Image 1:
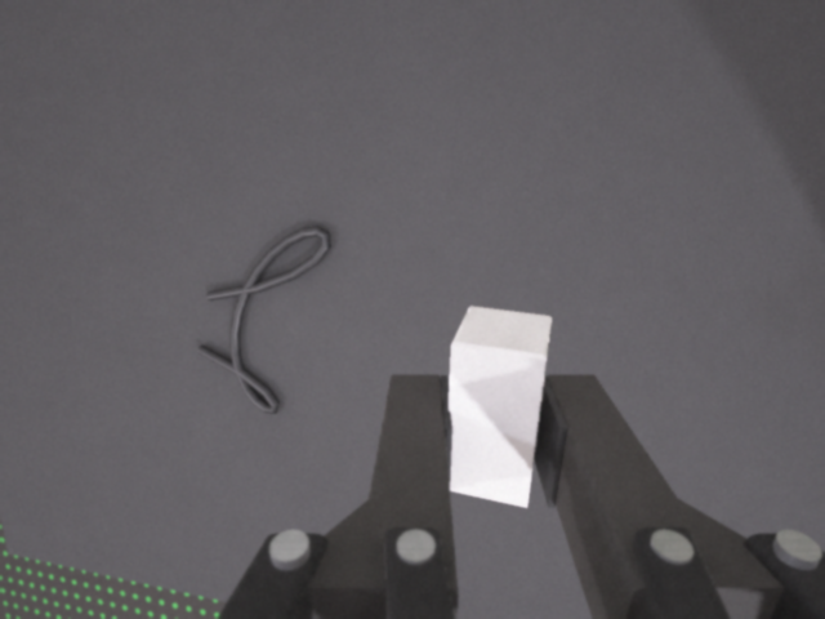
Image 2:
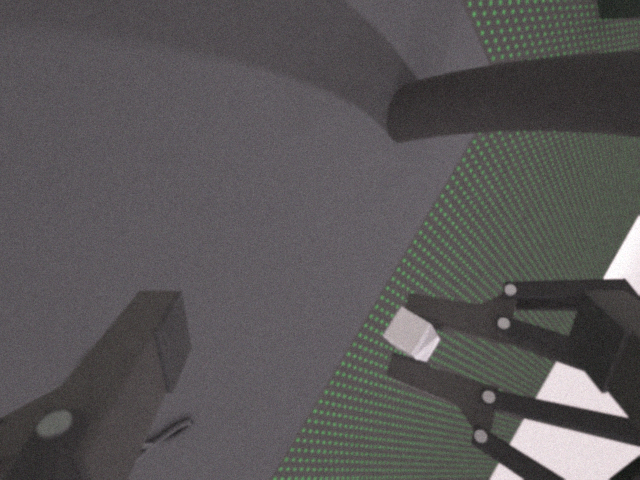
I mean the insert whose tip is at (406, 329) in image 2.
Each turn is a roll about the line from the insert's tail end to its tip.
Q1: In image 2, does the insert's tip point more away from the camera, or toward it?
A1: Toward
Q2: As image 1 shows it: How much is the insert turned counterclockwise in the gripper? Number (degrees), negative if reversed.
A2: -17
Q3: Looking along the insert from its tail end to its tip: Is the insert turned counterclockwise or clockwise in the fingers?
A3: Counterclockwise
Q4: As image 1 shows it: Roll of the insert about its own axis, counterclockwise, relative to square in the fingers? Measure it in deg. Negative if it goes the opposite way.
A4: -17
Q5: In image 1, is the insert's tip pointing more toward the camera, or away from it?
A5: Toward
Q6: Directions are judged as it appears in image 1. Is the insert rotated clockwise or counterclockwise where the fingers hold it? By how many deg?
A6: Clockwise, 17°
